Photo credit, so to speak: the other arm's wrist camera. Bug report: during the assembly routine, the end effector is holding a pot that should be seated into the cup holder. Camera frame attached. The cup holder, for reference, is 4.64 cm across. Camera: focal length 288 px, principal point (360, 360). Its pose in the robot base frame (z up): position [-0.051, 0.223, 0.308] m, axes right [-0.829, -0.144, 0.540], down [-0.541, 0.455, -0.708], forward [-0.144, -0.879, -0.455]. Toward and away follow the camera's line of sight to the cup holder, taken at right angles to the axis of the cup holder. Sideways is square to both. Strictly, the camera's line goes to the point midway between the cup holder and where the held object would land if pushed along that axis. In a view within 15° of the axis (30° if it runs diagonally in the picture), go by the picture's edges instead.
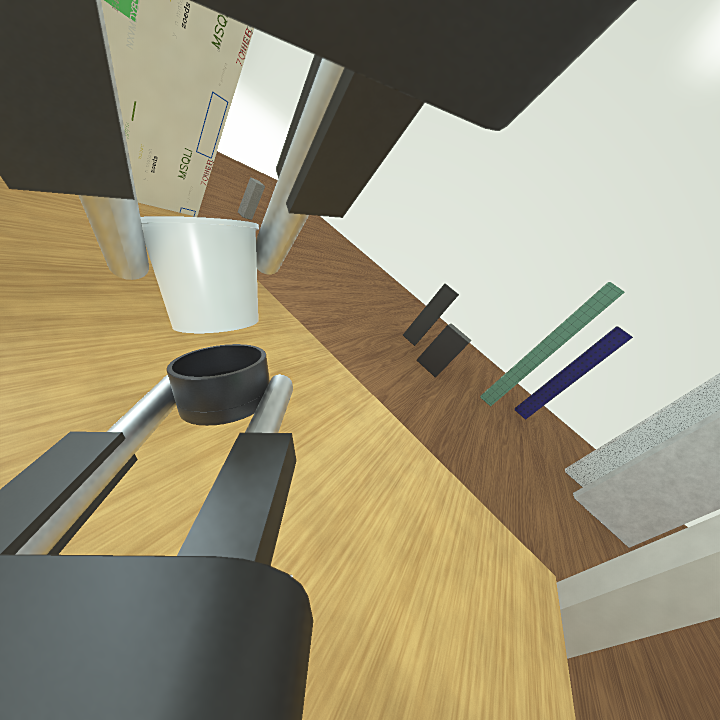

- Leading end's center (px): (217, 323)
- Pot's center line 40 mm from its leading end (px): (202, 233)
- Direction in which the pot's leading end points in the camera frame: [-0.01, 0.94, 0.35]

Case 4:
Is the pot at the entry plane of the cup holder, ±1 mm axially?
No
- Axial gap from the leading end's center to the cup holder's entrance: 25.4 mm
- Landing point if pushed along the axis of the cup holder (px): (227, 370)

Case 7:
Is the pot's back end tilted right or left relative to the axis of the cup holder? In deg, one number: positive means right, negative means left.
+1.4

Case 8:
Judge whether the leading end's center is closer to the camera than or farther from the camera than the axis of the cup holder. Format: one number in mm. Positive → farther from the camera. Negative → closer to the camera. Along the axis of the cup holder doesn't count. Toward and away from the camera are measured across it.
-18.8

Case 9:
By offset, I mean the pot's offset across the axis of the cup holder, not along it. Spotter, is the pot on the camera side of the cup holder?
Yes

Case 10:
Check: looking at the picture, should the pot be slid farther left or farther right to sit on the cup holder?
Farther left

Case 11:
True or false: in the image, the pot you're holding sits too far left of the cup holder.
False

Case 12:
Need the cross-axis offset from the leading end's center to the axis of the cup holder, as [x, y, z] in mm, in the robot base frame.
[10.4, -13.6, -8.2]

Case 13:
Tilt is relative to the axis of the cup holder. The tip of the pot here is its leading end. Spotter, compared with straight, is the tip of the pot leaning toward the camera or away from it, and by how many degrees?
Toward the camera, 1.7°

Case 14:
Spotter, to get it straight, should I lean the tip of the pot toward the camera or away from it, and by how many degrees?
Away from the camera, 1.7°

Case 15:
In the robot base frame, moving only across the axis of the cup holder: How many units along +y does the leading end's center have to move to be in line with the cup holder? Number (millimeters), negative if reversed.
-13.6

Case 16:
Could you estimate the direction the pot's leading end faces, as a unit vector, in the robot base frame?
[-0.55, 0.12, -0.83]
